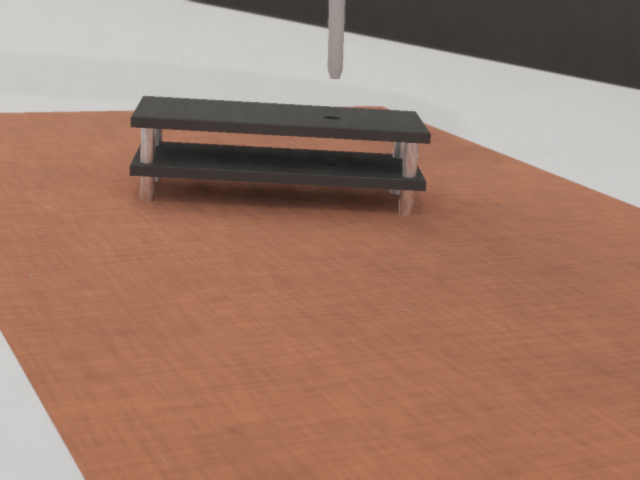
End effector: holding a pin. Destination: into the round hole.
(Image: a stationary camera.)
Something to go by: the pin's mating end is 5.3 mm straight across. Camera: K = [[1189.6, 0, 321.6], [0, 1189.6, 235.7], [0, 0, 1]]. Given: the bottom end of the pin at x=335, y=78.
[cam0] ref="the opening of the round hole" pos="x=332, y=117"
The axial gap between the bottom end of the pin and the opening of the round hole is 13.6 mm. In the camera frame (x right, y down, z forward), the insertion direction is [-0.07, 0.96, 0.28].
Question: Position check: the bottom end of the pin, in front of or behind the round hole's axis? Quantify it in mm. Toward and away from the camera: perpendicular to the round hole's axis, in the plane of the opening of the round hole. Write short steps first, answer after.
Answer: Tip at x=335, y=78, round hole at x=332, y=117
Gap along the axis ≈ 13.6 mm
Pushed straight in, it lands at x=332, y=117
Its miss has a component of 0.0 px toward the viewer
Scale that way ≈ 0.53 px/mm
Offset = 0.0 / 0.53 = 0.0 mm
So: 0.0 mm
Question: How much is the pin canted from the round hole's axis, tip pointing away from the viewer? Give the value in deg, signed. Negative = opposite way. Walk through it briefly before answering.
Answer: If it were straight, the pin would be seen about 81° from end-on
It's seen about 94° from end-on
Its tail end leans 94 - 81 = 13° away from the viewer, so its tip points toward the viewer
So: -13
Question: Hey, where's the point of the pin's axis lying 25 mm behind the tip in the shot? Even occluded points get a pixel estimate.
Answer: x=336, y=4
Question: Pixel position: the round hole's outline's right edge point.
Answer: x=340, y=118
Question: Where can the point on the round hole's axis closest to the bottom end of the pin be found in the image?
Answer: x=334, y=78
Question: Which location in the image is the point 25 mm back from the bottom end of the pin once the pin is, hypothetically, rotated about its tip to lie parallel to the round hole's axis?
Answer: x=340, y=4
